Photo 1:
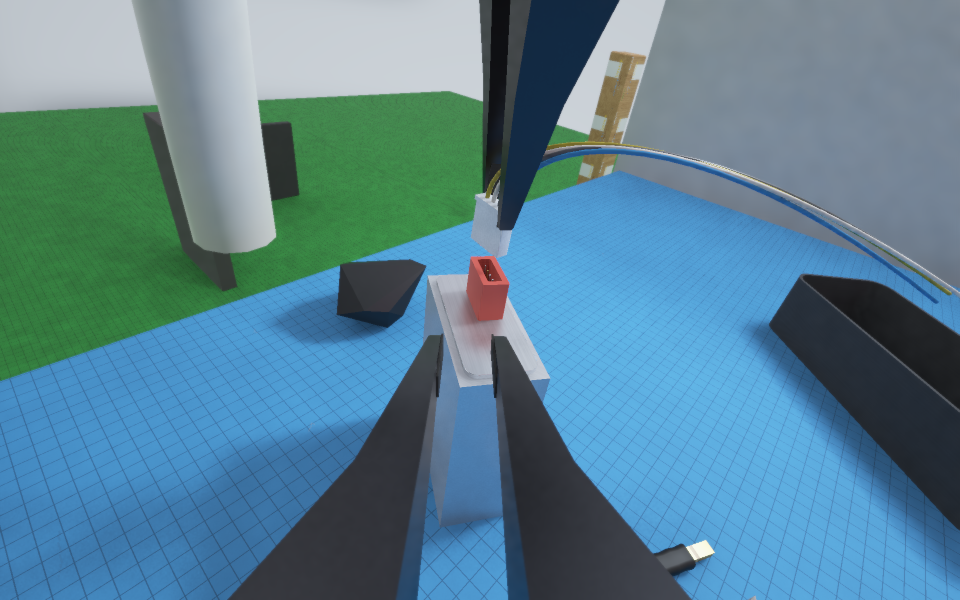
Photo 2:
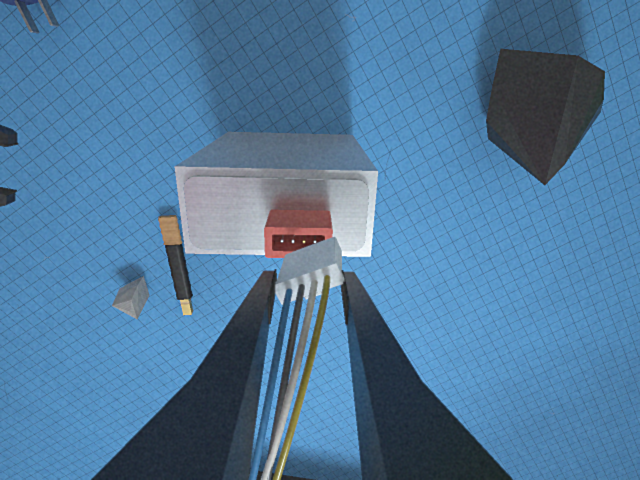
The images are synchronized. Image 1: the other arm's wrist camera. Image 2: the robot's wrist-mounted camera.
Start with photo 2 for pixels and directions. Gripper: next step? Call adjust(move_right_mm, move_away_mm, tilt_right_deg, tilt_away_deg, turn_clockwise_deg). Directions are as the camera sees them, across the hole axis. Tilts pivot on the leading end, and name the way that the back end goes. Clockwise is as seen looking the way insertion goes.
adjust(-5.6, 0.5, 4, 0, 25)

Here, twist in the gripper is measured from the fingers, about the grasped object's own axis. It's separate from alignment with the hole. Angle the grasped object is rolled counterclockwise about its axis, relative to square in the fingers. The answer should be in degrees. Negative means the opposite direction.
25
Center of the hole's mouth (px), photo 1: [489, 269]
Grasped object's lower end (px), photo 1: [488, 246]
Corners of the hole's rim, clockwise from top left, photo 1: [477, 259], [490, 259], [502, 281], [487, 281]
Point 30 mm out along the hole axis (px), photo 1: [498, 210]
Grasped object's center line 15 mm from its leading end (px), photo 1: [493, 218]
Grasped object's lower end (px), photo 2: [313, 253]
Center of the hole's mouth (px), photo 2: [298, 243]
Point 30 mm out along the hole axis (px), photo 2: [295, 282]
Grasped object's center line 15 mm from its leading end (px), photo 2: [309, 273]
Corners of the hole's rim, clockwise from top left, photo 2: [271, 234], [325, 235], [324, 251], [272, 251]
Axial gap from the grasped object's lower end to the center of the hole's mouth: 10 mm
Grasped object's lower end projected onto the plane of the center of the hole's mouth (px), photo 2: [313, 242]
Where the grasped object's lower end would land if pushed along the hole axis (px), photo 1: [485, 263]
